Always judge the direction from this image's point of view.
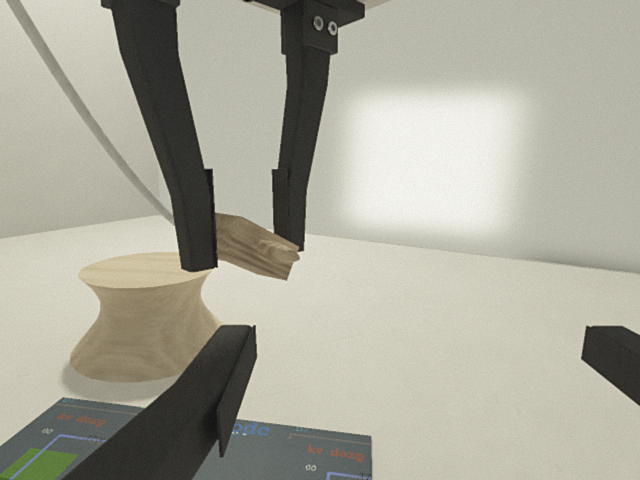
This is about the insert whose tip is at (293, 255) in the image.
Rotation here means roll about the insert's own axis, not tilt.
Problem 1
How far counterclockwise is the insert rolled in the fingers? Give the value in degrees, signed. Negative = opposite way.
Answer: -29
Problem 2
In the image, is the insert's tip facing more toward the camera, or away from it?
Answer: toward
